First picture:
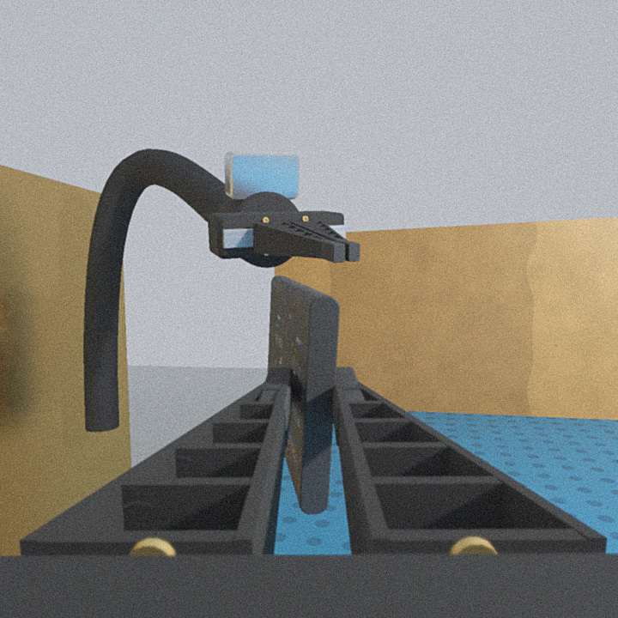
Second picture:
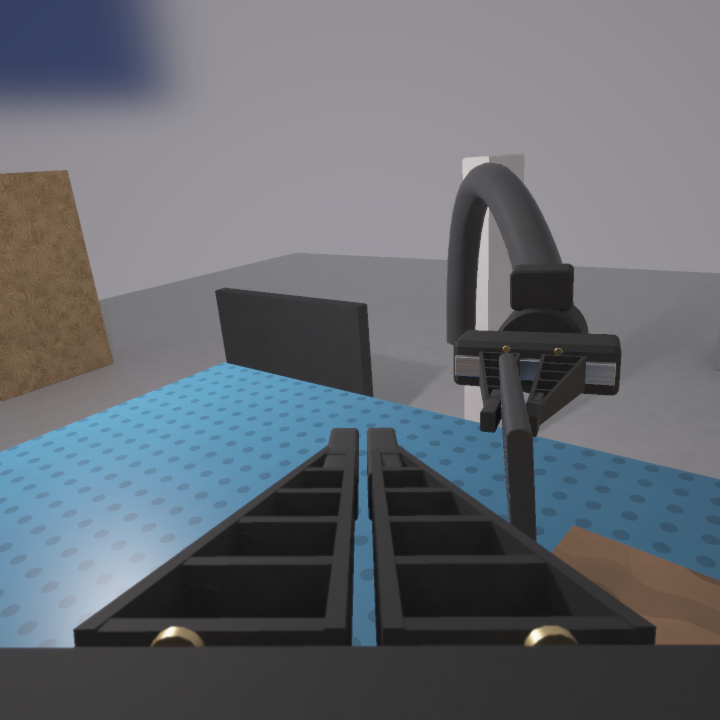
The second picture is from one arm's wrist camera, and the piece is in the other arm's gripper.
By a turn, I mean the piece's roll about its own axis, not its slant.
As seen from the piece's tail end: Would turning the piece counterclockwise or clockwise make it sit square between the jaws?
counterclockwise
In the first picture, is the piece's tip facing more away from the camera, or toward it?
away
